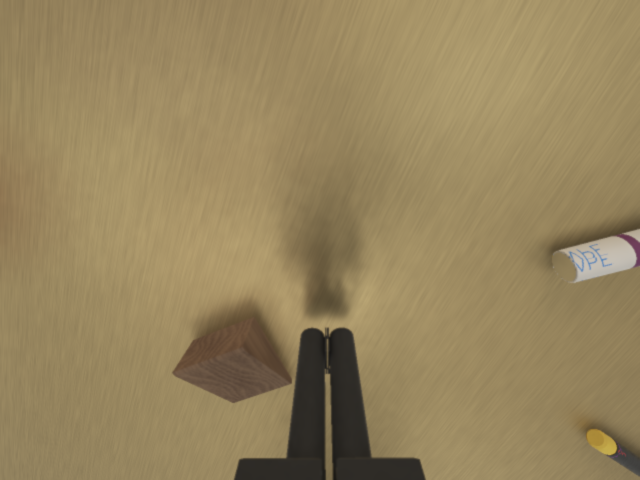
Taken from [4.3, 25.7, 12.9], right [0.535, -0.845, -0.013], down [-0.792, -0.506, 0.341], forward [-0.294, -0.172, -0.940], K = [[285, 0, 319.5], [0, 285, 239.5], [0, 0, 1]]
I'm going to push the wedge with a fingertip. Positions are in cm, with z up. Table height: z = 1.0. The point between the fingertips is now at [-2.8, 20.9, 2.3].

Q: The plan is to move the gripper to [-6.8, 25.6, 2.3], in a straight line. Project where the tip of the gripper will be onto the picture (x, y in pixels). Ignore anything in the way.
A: [197, 352]

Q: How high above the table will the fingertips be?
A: 1.3 cm

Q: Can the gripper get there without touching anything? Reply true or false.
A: false
